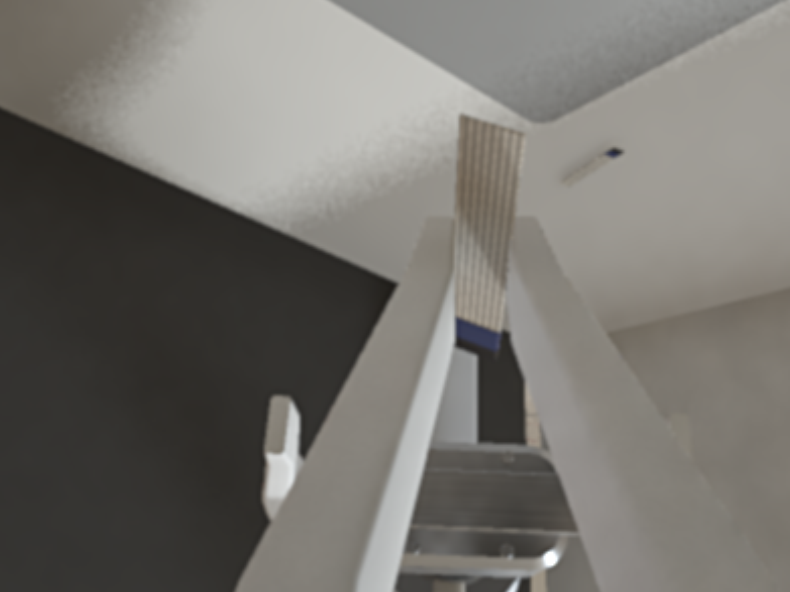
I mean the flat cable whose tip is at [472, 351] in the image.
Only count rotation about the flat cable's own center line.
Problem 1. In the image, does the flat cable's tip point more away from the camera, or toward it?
away
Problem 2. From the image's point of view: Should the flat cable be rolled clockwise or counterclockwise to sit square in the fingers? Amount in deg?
23° counterclockwise
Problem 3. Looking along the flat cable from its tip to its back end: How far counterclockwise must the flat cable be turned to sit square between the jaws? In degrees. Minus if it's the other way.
-23
